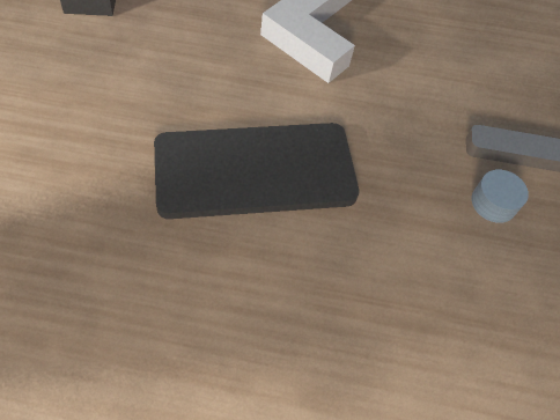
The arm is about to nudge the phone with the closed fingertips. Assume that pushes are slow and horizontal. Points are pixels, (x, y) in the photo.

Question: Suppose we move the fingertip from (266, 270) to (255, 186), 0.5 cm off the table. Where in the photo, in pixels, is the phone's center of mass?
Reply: (254, 168)

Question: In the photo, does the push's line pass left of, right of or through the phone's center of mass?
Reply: Through it

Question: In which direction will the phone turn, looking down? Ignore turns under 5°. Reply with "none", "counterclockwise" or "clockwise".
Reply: none
